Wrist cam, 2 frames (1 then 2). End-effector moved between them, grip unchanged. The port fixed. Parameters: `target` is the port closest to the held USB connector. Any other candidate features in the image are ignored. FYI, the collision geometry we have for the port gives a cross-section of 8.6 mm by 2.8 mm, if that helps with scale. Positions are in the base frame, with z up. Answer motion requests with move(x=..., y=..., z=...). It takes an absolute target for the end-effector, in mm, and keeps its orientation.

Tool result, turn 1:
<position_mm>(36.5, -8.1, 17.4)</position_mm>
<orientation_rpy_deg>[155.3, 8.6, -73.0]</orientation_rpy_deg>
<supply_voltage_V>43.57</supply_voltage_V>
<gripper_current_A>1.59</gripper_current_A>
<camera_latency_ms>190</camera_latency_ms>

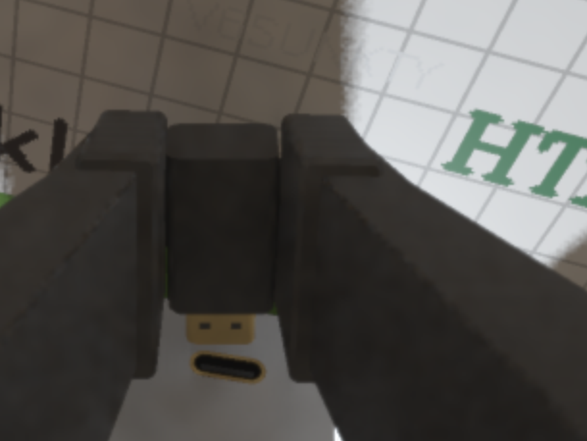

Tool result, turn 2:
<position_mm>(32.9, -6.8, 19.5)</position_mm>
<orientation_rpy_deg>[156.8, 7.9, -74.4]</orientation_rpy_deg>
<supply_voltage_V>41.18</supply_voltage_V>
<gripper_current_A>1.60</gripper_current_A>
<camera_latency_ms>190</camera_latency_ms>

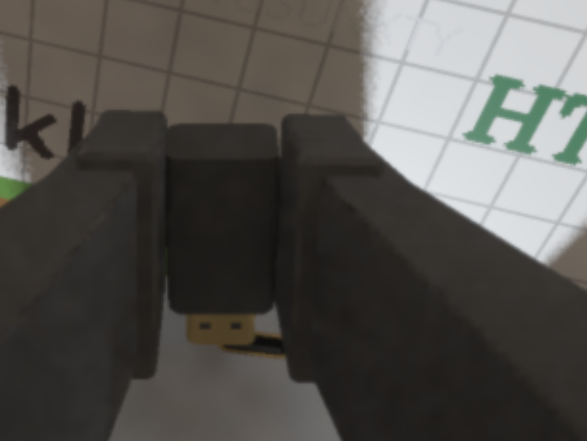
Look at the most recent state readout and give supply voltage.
41.18 V

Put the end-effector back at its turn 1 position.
move(x=36.5, y=-8.1, z=17.4)
